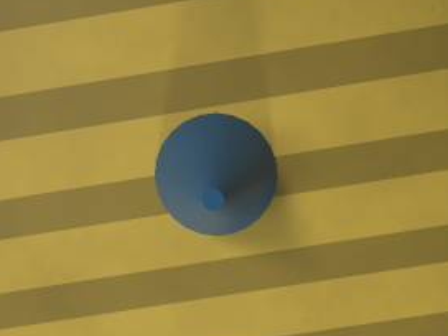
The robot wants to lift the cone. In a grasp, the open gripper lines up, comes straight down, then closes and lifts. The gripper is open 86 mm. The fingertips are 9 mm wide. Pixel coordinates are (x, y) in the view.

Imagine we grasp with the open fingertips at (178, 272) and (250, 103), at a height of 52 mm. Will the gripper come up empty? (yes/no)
no
